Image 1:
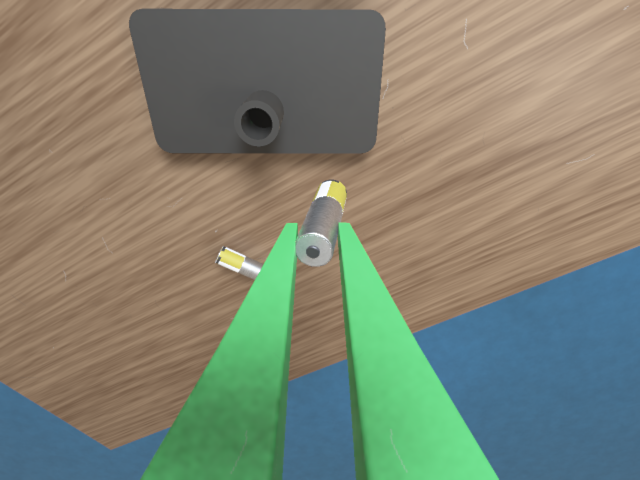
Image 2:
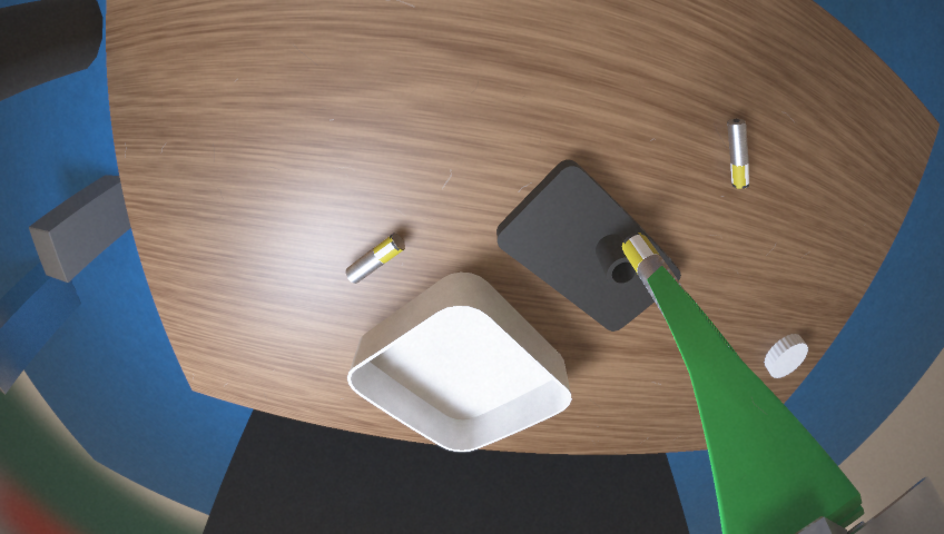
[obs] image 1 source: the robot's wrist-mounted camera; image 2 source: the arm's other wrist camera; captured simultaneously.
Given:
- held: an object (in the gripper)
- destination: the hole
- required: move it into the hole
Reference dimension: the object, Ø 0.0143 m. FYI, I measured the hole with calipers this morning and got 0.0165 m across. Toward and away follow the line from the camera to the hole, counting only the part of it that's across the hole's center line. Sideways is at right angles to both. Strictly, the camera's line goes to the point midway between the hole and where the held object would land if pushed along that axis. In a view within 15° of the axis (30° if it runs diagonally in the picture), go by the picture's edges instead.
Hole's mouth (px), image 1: (256, 124)
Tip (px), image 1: (332, 193)
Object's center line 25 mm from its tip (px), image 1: (323, 218)
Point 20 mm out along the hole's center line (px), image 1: (250, 134)
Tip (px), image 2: (634, 243)
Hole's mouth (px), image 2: (623, 272)
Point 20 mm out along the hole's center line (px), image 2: (633, 291)
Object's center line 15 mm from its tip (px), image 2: (646, 261)
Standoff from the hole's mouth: 3.6 cm
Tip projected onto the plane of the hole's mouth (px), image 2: (613, 212)
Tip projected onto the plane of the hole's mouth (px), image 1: (329, 166)

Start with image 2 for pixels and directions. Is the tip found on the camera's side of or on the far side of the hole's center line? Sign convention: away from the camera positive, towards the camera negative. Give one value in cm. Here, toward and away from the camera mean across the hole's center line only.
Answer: -4.3

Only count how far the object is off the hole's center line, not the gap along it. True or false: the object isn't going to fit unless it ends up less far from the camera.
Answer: False

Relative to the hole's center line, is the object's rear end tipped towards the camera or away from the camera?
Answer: Away
